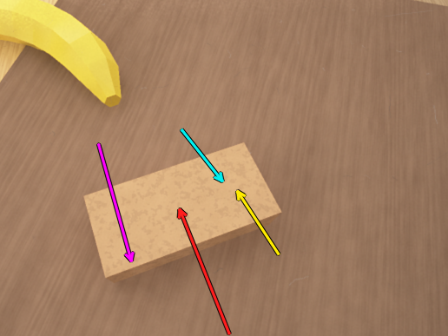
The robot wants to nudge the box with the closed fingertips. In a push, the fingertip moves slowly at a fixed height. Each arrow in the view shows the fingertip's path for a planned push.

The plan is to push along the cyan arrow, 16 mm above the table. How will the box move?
It slides, and turns clockwise by about 25° (seen from above).

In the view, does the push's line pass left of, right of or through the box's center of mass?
Right of it

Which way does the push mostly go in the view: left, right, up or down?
down

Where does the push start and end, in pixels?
From (182, 130) to (222, 180)
